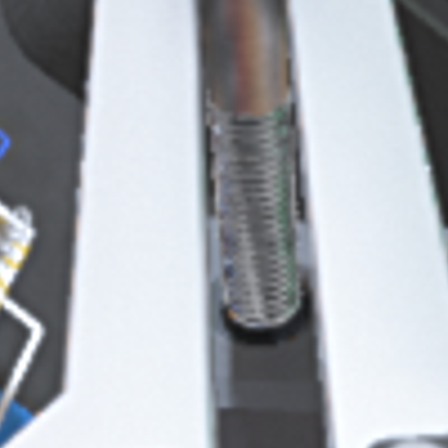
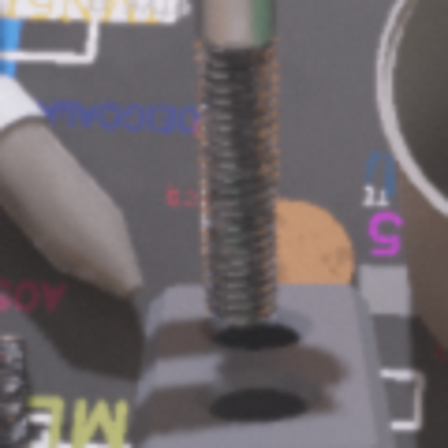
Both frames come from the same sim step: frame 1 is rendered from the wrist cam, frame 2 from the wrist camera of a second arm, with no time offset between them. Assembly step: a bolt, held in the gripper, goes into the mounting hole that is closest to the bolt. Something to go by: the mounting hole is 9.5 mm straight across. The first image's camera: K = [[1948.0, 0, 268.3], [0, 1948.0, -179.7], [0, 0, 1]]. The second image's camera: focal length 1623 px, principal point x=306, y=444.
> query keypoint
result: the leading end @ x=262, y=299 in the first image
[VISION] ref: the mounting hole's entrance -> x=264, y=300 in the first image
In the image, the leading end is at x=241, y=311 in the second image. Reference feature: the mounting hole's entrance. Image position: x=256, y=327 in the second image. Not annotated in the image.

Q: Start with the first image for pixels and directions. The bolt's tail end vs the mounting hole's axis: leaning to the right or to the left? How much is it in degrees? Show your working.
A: Leading end at x=262, y=299
30 mm back along its center line: x=247, y=83
If it were straight, that would be at x=230, y=85
The difference has a component of 17.8 px to the right
At about 10.72 px/mm, that's 17.8 / 10.72 = 1.7 mm
Its tail end leans asin(1.7 / 30) = 3° that way, so its leading end points to the left
Answer: right, 3 degrees

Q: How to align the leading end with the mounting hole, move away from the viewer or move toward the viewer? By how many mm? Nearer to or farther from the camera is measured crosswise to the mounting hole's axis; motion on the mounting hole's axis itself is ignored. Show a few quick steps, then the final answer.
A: The first image: leading end at x=262, y=299, mounting hole at x=264, y=300
The second image: leading end at x=241, y=311, mounting hole at x=256, y=327
Let g be the gap along the axis, d the offset away from the first image's camera, and s the offset to the right in the first image
s ≈ -0.2 mm
In the first image it looks 0.1 mm out along the axis: 0.66 g + 0.76 d = 0.1
In the second image it looks -1.5 mm across the axis (right is positive): 0.96 d + 0.27 s = -1.5
Solving: g = 1.9 mm, d = -1.5 mm
Answer: away, 1.5 mm
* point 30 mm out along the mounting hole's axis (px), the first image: x=232, y=88
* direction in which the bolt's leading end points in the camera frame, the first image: [0.04, 0.81, 0.58]
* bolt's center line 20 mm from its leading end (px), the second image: x=238, y=129
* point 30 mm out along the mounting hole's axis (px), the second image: x=249, y=43
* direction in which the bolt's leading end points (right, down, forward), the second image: [0.00, 0.87, 0.50]
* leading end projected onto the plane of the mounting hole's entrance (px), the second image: x=242, y=328
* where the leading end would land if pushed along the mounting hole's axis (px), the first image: x=264, y=312

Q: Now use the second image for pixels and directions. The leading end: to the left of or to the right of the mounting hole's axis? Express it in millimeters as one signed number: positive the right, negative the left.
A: -1.5

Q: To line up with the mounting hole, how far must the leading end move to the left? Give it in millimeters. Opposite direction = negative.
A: -1.5
